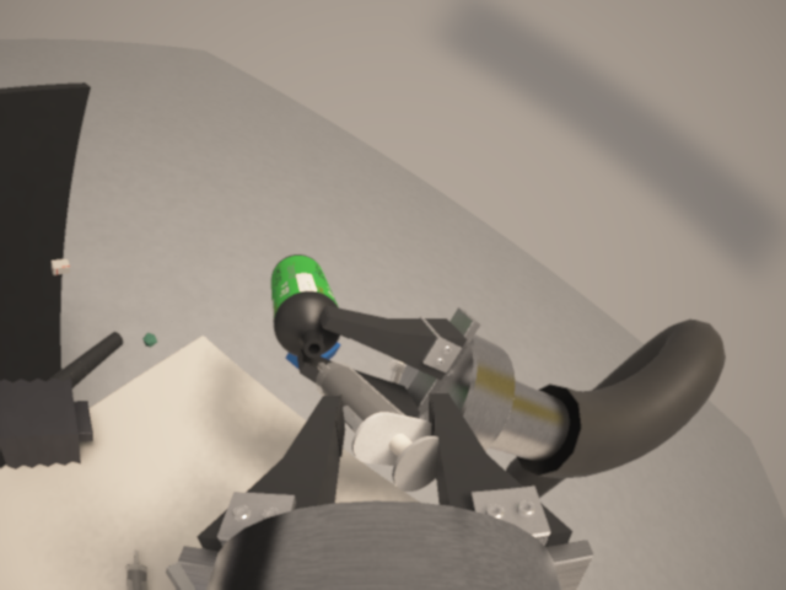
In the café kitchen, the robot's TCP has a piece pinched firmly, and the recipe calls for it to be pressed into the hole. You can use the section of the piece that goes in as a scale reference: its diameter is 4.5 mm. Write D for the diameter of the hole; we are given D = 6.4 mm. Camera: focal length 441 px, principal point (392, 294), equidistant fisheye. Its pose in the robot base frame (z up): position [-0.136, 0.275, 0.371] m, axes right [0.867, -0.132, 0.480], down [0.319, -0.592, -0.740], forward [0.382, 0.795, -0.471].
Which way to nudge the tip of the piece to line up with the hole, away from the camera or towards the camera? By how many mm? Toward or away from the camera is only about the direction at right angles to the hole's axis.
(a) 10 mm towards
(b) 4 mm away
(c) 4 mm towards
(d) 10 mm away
b
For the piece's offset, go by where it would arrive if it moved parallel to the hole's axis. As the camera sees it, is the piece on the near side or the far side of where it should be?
the near side
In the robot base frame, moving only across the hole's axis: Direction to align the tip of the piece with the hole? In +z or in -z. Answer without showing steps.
-z
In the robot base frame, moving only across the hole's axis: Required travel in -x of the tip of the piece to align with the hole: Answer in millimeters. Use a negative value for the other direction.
-2
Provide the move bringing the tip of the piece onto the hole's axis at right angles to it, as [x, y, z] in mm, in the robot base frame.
[1.6, -1.3, -4.0]
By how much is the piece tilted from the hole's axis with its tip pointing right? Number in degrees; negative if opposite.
-16
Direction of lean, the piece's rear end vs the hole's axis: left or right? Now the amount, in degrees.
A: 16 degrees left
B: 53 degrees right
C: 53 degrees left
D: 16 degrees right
D
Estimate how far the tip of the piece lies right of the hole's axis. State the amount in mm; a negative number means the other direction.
1
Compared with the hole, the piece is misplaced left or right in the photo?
Right
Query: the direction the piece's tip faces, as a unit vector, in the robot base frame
[-0.24, 0.87, -0.43]
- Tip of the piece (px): (321, 365)
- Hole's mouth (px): (314, 348)
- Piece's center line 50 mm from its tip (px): (374, 419)
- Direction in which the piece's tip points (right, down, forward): [-0.53, -0.27, 0.81]
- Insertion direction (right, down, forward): [-0.27, -0.33, 0.90]
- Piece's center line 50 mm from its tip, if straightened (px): (339, 430)
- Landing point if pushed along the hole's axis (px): (314, 341)
